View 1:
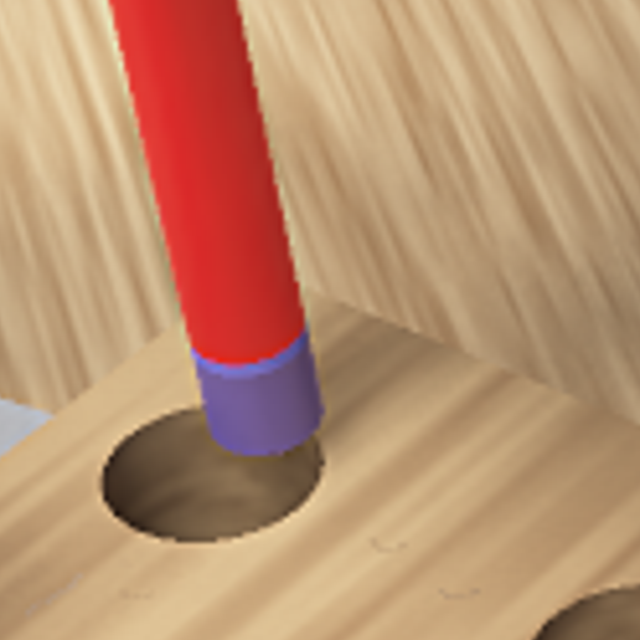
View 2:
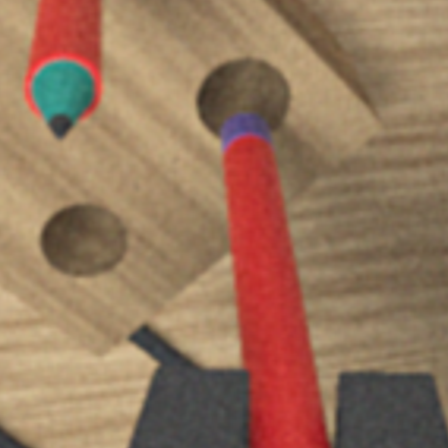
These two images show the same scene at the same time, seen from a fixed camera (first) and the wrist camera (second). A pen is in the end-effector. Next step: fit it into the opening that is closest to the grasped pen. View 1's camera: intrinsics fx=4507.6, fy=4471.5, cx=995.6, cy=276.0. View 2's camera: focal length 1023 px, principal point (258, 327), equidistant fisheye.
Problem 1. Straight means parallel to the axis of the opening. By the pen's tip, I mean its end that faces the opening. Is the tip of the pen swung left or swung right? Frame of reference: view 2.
It's swung right.
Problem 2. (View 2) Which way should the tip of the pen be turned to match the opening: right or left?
Left
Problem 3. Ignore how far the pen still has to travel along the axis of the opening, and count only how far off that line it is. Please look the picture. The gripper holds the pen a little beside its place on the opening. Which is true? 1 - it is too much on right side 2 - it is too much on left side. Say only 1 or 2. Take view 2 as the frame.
2
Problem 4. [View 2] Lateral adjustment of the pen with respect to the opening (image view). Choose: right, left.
Right
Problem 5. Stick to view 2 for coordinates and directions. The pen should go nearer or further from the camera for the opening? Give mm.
Nearer, 4 mm.
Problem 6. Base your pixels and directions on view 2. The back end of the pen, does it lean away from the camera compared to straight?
No
